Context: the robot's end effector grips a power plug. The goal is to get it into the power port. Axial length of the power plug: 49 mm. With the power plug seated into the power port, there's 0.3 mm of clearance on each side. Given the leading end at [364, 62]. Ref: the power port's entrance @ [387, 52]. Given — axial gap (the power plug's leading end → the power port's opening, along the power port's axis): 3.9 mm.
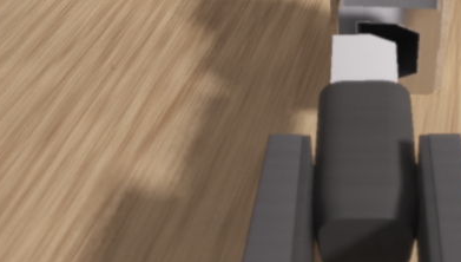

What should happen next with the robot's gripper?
Swing the power plug's tail end 3 degrees to the left, pivoting on its leading end. Move the power plug 5.5 mm to the right. Then push it straight in.
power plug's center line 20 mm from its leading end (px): [364, 125]
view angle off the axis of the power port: 40 degrees
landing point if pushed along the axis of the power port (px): [365, 51]
